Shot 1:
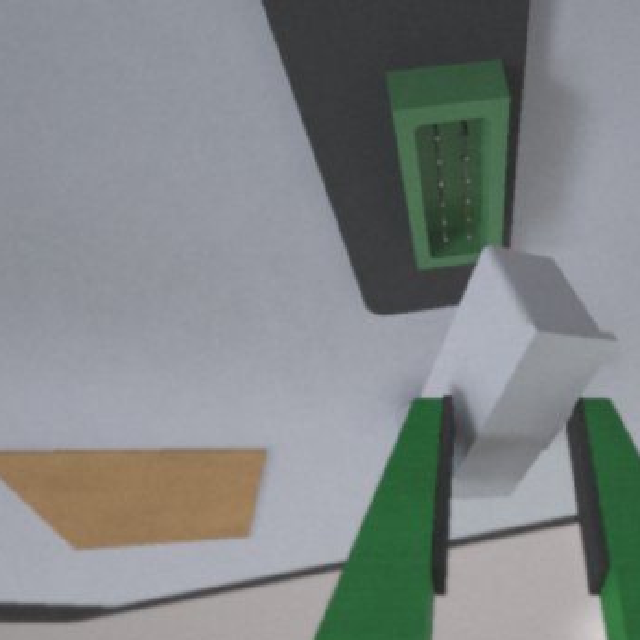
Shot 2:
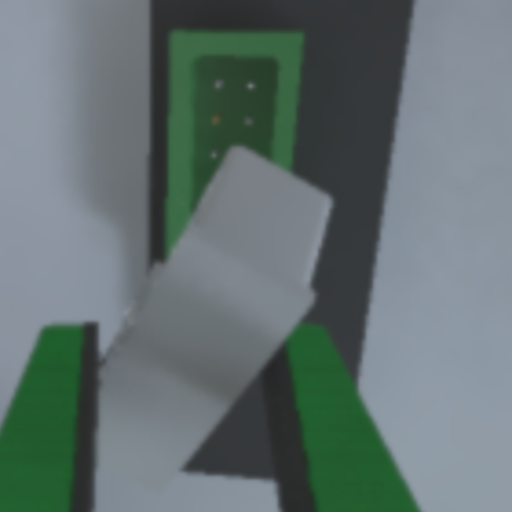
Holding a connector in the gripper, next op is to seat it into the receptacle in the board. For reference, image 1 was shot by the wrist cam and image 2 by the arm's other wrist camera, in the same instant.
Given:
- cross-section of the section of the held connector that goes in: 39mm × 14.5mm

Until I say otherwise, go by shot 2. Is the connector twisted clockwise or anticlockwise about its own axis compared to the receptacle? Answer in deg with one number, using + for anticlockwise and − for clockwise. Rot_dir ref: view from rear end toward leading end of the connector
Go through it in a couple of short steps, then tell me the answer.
Across its leading end, its midline runs from [170, 253] to [260, 303]
Matched to the receptacle, that would run from [166, 272] to [266, 285]
So it's rolled about 27° clockwise
Answer: -27
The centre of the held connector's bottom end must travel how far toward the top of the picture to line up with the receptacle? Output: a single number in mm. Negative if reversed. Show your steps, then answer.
Leading end at [215, 278], receptacle at [228, 173]
Gap along the axis ≈ 41.1 mm
Pushed straight in, it lands at [233, 209]
Its miss has a component of 36.1 px toward the bottom of the picture
Scale that way ≈ 5.45 px/mm
Offset = 36.1 / 5.45 = 6.6 mm
Answer: 6.6
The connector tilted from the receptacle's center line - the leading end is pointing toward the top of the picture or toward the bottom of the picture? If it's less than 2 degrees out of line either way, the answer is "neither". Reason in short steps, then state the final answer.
Leading end at [215, 278]
20 mm back along its center line: [177, 368]
If it were straight, that would be at [202, 331]
The difference has a component of 42.4 px toward the bottom of the picture
At about 7.57 px/mm, that's 42.4 / 7.57 = 5.6 mm
Its rear end leans asin(5.6 / 20) = 16° that way, so its leading end points toward the top of the picture
Answer: Up
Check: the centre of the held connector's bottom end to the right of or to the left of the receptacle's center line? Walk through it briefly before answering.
Leading end at [215, 278], receptacle at [228, 173]
Gap along the axis ≈ 41.1 mm
Pushed straight in, it lands at [233, 209]
Its miss has a component of 7.0 px to the right
Scale that way ≈ 5.41 px/mm
Offset = 7.0 / 5.41 = 1.3 mm
Answer: Right
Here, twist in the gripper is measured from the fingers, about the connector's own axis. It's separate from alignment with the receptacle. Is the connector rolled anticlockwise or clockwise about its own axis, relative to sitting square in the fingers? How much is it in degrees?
23 degrees clockwise
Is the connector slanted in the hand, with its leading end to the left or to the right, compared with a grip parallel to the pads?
Right
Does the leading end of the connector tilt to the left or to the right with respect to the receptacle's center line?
Right
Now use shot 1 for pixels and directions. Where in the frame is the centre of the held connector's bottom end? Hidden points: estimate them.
[479, 339]
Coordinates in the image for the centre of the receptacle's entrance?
[456, 198]
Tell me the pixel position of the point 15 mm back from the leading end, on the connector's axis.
[505, 395]
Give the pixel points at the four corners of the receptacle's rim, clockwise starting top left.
[413, 125], [490, 116], [487, 251], [430, 259]
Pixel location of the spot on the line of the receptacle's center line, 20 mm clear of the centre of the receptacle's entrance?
[469, 270]
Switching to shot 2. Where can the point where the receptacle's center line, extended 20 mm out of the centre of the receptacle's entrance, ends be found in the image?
[220, 197]
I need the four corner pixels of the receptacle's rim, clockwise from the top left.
[191, 54], [280, 56], [262, 279], [183, 275]
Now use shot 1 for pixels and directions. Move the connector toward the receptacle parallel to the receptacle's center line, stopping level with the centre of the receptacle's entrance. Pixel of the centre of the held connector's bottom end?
[448, 176]
